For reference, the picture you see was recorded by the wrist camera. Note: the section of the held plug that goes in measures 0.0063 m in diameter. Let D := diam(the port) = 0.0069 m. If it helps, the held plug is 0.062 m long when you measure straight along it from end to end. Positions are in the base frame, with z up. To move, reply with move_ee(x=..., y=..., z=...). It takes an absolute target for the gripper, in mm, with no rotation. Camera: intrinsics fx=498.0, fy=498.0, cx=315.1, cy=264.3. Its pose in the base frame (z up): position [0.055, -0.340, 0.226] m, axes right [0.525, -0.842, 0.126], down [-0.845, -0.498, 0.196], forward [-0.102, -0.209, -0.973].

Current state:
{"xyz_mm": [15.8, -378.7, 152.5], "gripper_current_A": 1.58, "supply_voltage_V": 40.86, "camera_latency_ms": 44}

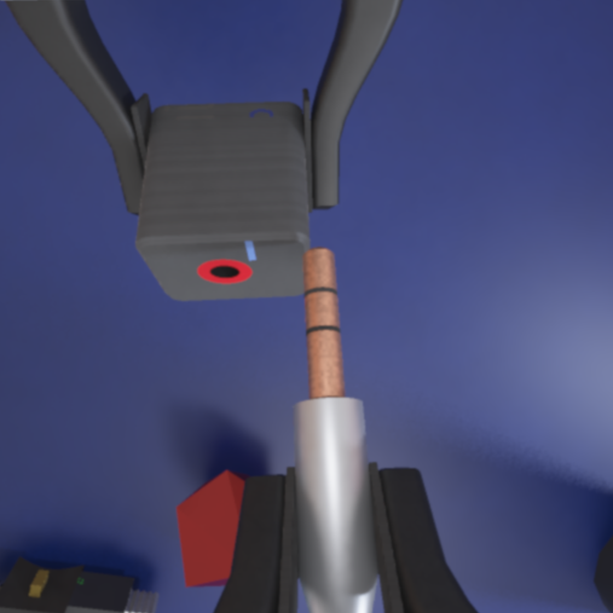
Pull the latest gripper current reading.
1.58 A

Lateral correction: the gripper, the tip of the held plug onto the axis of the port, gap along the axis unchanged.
move_ee(x=-3.4, y=-367.5, z=138.5)
